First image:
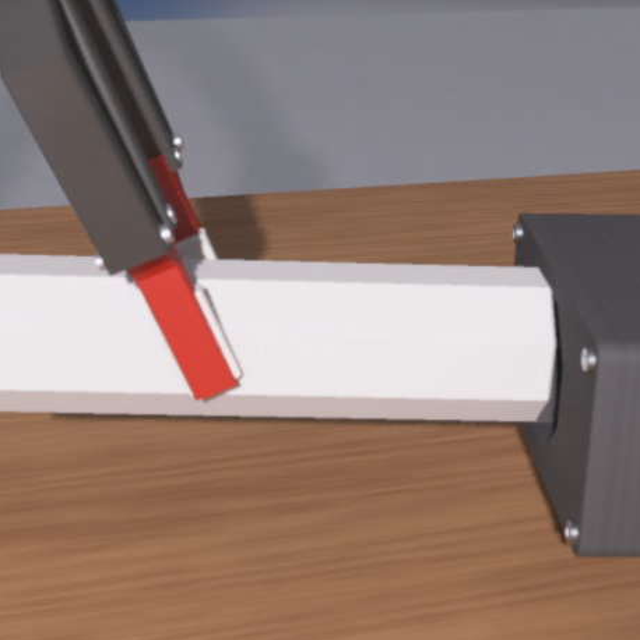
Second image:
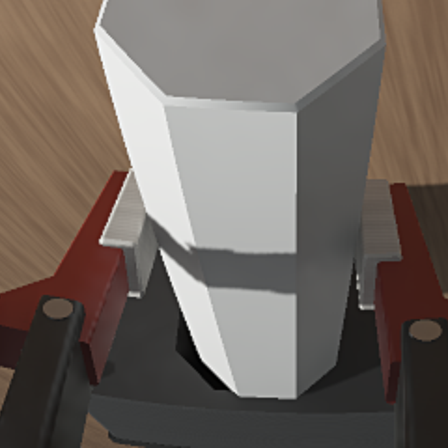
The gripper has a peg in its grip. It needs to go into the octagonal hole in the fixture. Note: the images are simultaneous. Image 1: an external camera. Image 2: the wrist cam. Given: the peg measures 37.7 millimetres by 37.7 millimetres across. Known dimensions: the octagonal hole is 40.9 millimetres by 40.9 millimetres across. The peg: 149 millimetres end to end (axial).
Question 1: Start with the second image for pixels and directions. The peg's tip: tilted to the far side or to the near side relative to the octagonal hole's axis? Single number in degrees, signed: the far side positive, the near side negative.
1
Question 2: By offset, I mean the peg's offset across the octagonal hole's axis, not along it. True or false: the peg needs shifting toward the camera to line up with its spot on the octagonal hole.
False
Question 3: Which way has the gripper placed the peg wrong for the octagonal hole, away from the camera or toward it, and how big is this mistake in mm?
Toward the camera, 4.3 mm.
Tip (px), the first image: (539, 344)
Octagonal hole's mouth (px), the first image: (544, 365)
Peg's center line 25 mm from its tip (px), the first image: (445, 342)
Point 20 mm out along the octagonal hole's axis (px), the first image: (468, 364)
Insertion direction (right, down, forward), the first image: [1.00, 0.01, 0.06]
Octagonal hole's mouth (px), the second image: (247, 330)
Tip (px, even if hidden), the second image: (269, 340)
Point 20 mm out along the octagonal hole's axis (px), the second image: (244, 307)
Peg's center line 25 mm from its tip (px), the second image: (266, 314)
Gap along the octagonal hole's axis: 0.4 mm
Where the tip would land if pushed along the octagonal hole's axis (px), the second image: (269, 341)
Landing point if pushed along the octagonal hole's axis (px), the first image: (541, 344)
